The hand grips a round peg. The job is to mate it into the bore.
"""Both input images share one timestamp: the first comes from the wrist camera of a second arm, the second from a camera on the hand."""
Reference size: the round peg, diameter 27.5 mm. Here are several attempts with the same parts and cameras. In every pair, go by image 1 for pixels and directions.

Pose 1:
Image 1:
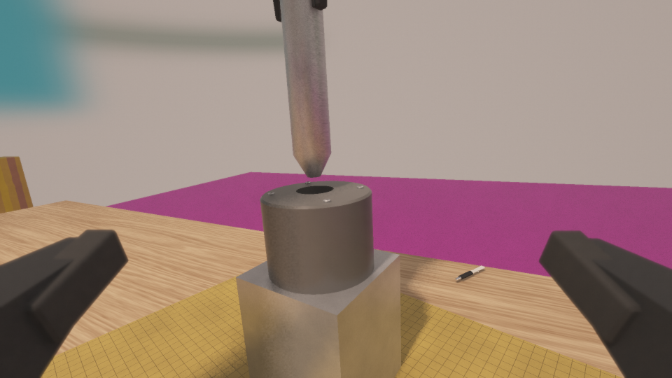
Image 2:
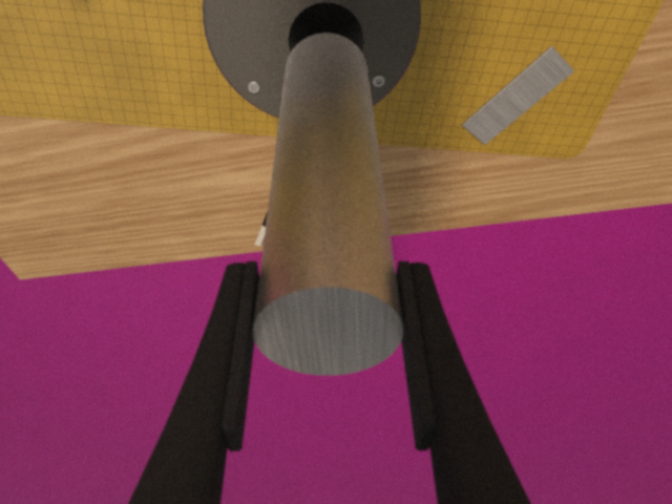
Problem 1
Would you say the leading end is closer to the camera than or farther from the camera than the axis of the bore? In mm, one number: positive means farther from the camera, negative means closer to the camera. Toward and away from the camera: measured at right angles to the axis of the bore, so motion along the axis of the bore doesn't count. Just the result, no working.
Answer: 0
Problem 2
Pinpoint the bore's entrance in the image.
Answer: [314, 189]

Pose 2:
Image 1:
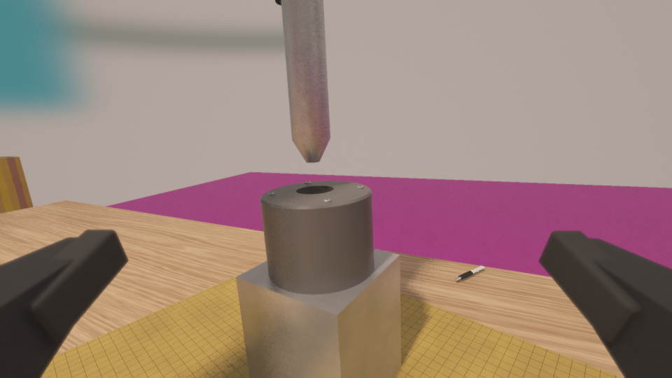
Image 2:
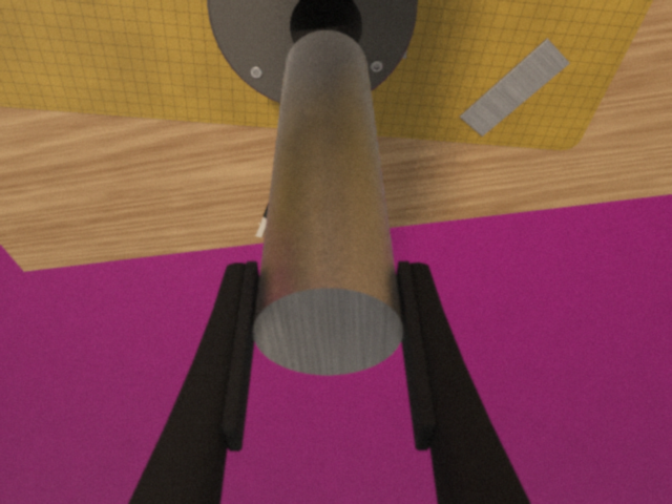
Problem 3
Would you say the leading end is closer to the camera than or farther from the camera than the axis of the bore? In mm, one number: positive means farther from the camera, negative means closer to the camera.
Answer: 0
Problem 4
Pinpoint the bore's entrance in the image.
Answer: [314, 189]

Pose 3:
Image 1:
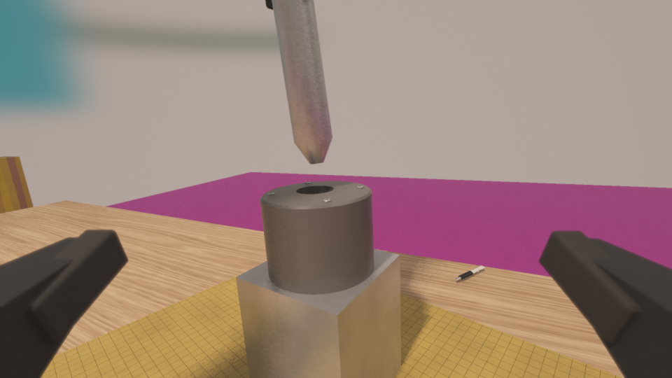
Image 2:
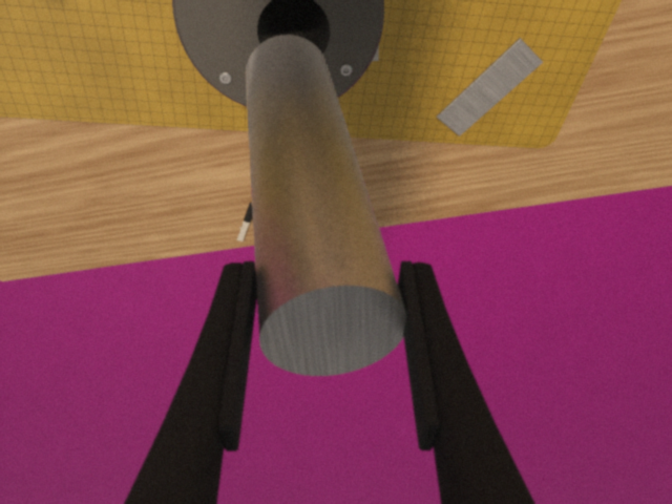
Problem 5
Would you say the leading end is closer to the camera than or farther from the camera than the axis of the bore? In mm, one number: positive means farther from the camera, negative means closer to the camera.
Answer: -2
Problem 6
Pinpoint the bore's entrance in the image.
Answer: [314, 189]

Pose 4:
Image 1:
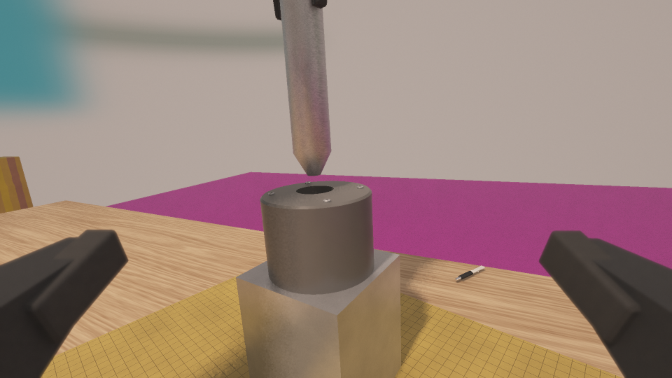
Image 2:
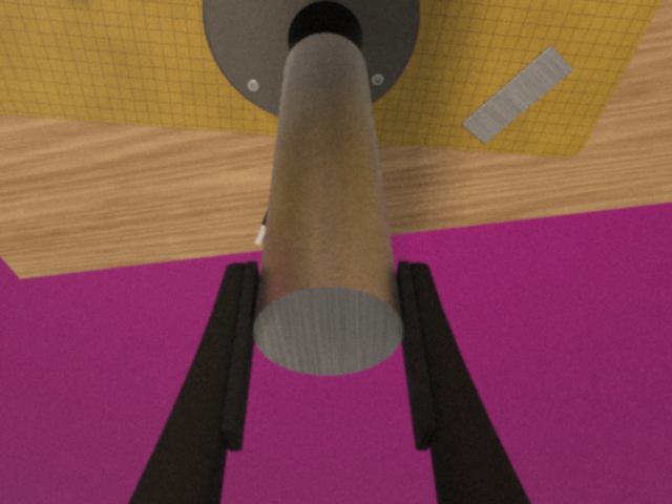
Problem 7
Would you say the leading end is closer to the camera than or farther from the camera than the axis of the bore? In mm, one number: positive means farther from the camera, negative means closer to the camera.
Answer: 0
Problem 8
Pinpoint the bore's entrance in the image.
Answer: [314, 189]

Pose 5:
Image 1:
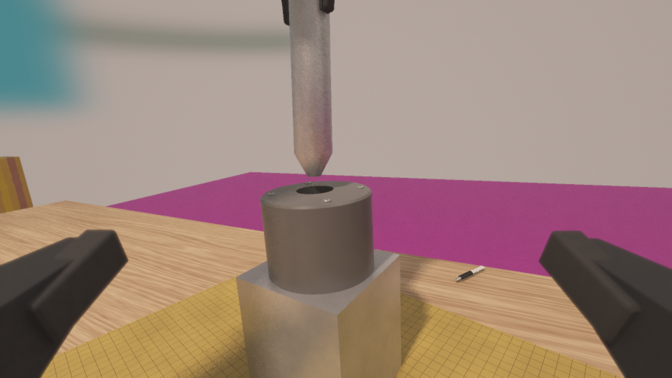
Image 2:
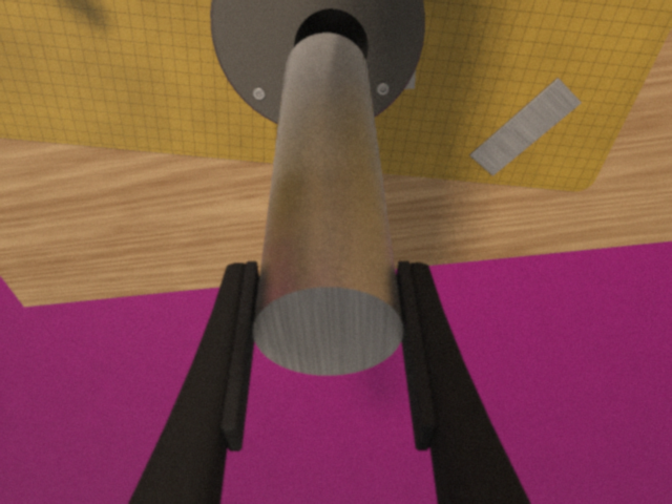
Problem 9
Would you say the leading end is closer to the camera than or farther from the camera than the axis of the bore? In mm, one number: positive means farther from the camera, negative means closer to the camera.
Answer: -2
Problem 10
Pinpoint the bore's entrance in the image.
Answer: [314, 189]

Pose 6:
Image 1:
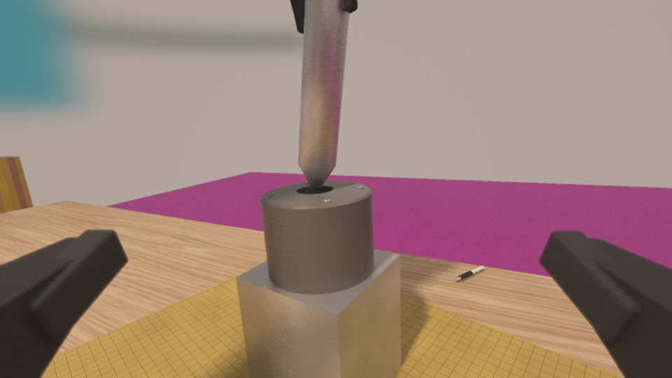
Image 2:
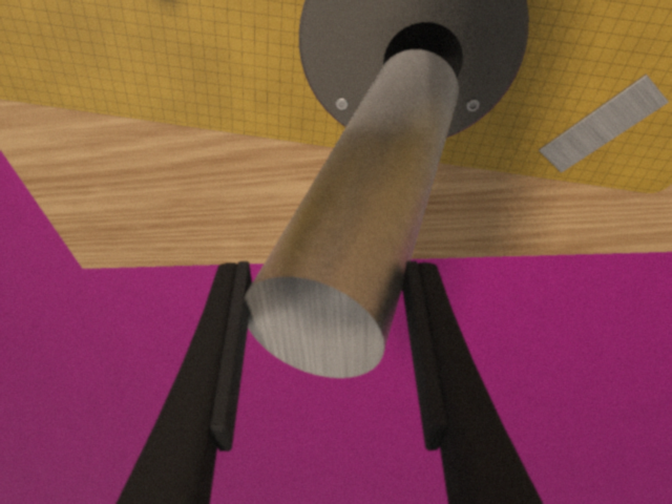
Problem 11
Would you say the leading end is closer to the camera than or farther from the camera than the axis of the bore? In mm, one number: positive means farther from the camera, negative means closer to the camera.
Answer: 2
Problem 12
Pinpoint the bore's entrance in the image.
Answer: [314, 189]
